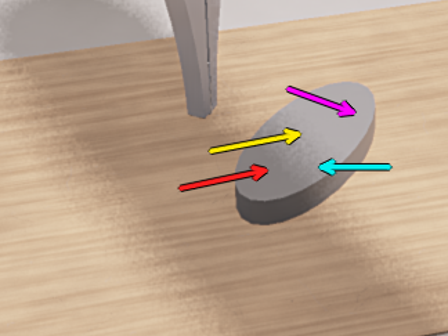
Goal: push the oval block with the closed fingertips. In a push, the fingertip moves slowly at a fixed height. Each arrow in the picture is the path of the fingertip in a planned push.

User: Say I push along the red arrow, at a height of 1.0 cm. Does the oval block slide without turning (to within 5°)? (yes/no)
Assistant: no
